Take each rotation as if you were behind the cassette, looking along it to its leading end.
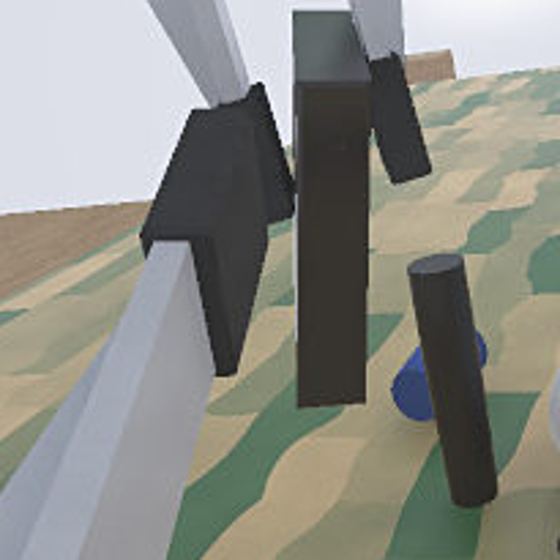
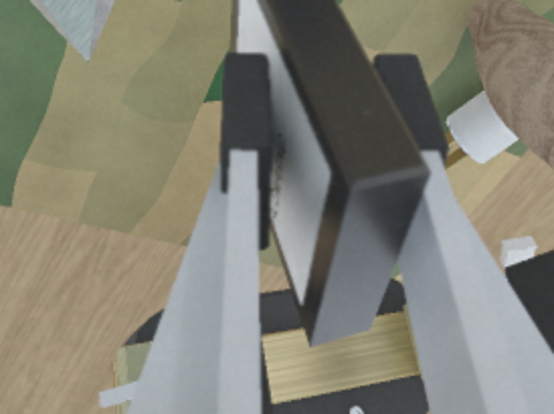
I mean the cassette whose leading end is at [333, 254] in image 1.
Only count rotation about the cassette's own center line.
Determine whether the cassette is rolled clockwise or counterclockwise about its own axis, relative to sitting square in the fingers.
counterclockwise
